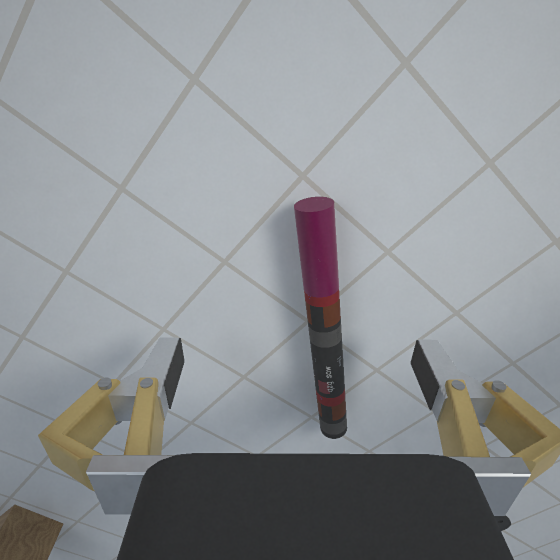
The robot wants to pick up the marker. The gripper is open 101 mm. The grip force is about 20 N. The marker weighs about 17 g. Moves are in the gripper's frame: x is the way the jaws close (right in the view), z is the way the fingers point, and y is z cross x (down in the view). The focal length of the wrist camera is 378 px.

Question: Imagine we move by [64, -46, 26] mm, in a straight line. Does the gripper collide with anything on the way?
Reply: Yes.
